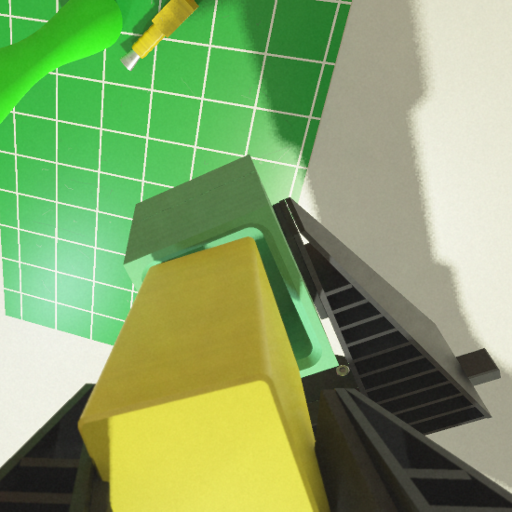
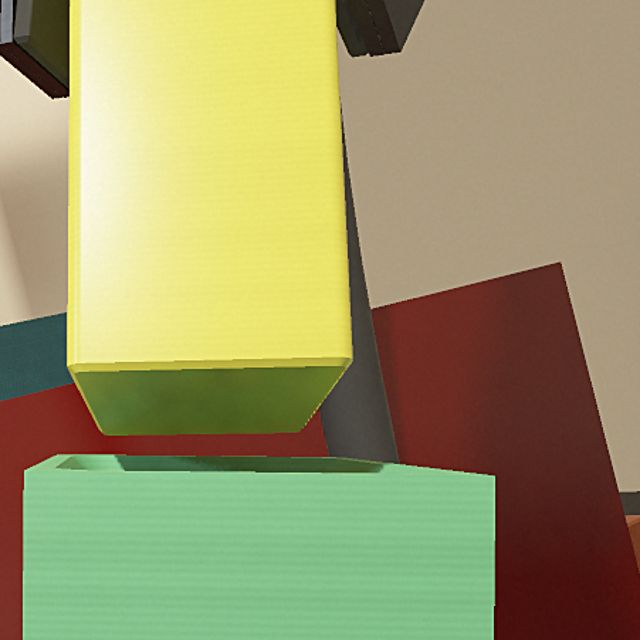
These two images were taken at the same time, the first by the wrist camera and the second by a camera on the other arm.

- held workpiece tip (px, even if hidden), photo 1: [223, 320]
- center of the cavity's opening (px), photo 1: [232, 316]
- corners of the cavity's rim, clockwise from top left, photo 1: [144, 272], [259, 226], [318, 358], [209, 394]
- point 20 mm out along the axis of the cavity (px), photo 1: [240, 367]
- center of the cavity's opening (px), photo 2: [220, 462]
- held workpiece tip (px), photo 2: [203, 407]
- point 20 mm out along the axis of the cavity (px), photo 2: [222, 262]
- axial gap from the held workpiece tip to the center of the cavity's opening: 0.0056 m
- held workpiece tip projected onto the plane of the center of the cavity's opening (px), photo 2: [203, 461]
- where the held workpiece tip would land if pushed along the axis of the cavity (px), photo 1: [221, 307]
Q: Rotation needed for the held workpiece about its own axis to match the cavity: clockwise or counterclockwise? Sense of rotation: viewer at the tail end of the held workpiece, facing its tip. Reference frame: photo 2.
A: counterclockwise
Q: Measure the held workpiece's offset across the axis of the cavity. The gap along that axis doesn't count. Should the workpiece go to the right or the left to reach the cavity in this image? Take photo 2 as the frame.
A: The right
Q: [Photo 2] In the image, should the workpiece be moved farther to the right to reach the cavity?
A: Yes
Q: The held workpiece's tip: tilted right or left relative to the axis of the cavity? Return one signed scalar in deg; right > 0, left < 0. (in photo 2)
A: 1.7
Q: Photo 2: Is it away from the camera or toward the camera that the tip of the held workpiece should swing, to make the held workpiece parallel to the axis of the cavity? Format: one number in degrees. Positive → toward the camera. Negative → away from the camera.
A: -10.1
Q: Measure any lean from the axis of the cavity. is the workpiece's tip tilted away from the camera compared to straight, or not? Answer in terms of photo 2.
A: no
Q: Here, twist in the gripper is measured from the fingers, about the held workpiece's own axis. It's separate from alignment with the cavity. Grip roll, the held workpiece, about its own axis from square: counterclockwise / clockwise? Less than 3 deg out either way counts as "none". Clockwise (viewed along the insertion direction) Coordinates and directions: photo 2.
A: counterclockwise
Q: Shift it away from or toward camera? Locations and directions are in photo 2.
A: Toward
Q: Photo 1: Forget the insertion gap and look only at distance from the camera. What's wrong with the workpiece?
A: Too close to the camera.
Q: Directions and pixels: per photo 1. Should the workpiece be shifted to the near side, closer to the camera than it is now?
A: No
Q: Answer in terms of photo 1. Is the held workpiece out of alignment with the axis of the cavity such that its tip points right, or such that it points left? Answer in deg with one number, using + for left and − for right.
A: -3.4
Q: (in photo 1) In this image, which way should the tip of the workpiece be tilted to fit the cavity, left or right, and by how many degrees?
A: Left, 3.4 degrees
